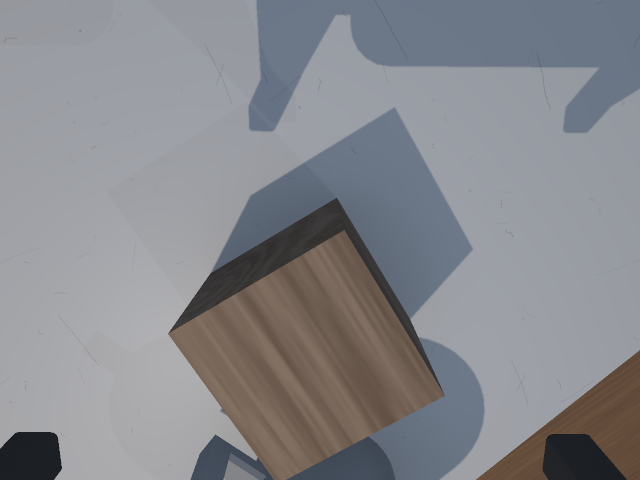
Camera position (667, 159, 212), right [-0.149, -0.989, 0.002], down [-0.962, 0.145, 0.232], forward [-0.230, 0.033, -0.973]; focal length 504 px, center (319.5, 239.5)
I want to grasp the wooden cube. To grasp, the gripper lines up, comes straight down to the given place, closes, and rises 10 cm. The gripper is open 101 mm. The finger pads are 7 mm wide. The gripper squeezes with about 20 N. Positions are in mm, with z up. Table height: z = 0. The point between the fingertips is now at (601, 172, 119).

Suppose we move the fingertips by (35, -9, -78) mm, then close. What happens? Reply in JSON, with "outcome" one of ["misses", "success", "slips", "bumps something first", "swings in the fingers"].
{"outcome": "slips"}

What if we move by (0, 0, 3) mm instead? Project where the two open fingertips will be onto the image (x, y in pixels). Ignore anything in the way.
(53, 461) and (550, 463)

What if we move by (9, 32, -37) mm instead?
(5, 352) and (368, 353)
